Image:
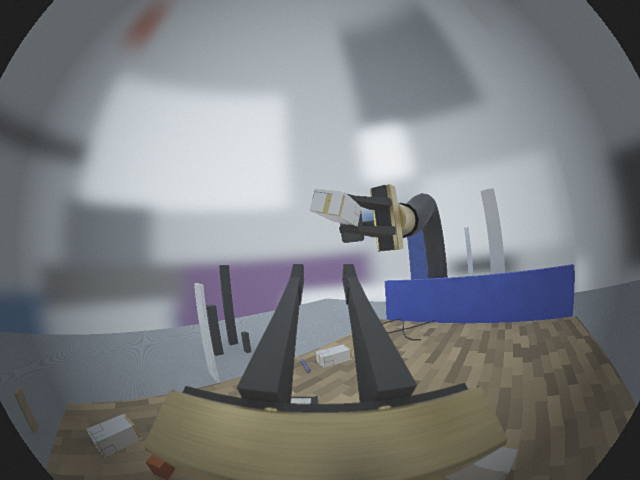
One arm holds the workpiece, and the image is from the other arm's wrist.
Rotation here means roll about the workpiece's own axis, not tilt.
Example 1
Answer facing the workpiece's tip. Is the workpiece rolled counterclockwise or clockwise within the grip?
Clockwise
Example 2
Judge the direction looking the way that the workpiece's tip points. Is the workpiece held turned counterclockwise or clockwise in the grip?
Counterclockwise
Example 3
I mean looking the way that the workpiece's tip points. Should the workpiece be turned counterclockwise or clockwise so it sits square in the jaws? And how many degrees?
18.9° clockwise
